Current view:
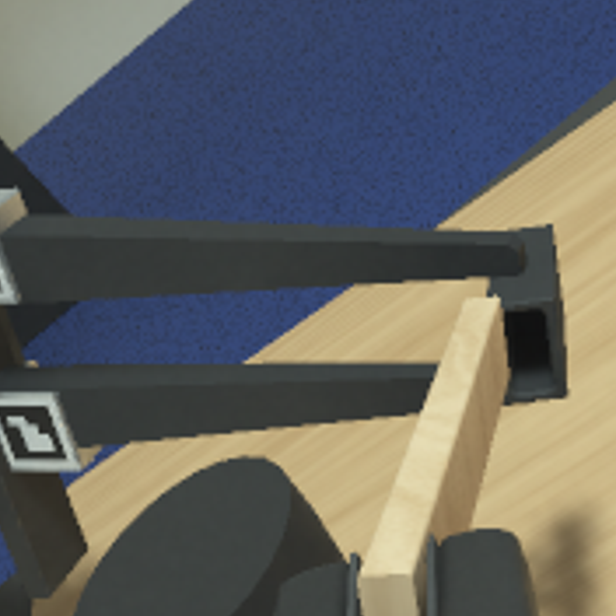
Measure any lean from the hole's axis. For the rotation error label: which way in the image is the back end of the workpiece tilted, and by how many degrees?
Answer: Left, 5°
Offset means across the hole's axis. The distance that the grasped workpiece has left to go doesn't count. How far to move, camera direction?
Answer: 11.0 mm away from the camera.
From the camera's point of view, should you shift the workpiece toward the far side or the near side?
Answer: The far side
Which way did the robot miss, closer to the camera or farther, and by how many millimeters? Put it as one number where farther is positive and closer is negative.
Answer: -11.0 mm
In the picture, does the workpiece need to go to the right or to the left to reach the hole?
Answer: It needs to go to the right.
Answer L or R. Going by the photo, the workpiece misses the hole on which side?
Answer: L
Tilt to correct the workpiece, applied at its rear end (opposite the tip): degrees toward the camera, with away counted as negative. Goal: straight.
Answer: -6°
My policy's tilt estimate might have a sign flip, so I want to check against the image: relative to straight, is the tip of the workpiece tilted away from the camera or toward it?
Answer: The tip is tilted away from the camera.
